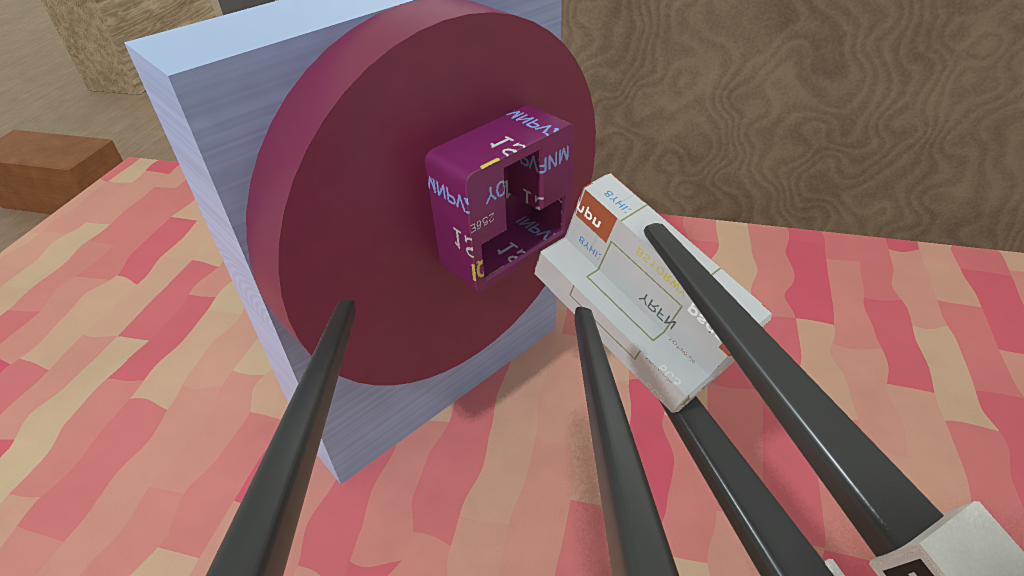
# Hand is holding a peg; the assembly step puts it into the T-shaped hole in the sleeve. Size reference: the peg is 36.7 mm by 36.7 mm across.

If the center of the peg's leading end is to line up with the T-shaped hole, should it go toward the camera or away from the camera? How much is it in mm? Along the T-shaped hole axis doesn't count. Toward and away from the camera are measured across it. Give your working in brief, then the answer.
Tip at [580, 216], T-shaped hole at [525, 210]
Gap along the axis ≈ 16.3 mm
Pushed straight in, it lands at [547, 198]
Its miss has a component of 13.6 px away from the camera
Scale that way ≈ 1.65 px/mm
Offset = 13.6 / 1.65 = 8.2 mm
So: 8.2 mm toward
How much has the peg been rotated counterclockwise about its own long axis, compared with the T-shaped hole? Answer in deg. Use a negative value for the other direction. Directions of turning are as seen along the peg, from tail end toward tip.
-1
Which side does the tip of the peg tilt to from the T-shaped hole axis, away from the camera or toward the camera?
Toward
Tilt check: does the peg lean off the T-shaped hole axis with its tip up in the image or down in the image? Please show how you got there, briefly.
Tip at [580, 216]
50 mm back along its center line: [688, 315]
If it were straight, that would be at [703, 284]
The difference has a component of 35.4 px down in the image
At about 3.25 px/mm, that's 35.4 / 3.25 = 10.9 mm
Its tail end leans asin(10.9 / 50) = 13° that way, so its tip points up in the image
So: Up
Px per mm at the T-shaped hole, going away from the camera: 1.7
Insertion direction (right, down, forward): [-0.68, -0.47, 0.56]
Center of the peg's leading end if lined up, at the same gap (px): [558, 229]
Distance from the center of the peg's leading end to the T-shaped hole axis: 11.2 mm
